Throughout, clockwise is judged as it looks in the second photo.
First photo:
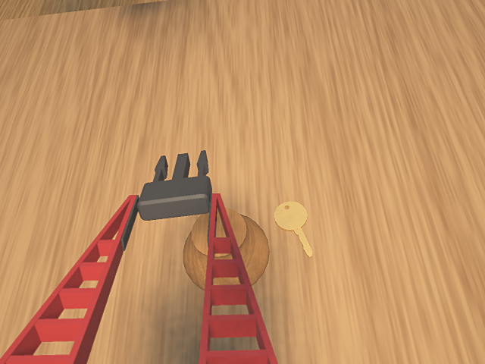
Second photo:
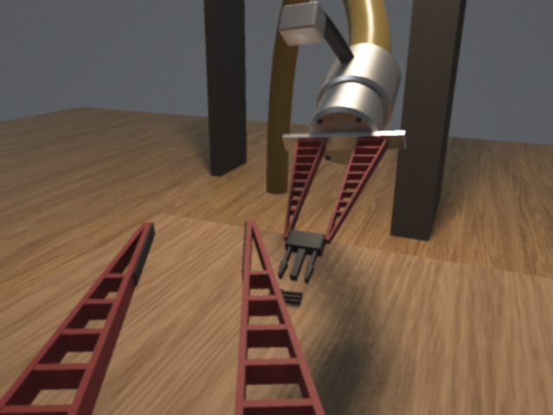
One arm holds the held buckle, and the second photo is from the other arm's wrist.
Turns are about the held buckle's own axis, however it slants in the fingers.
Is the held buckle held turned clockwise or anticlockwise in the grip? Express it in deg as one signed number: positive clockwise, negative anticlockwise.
7.0

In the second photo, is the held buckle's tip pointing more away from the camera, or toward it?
Toward

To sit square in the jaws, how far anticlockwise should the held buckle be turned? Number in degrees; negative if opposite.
7.0
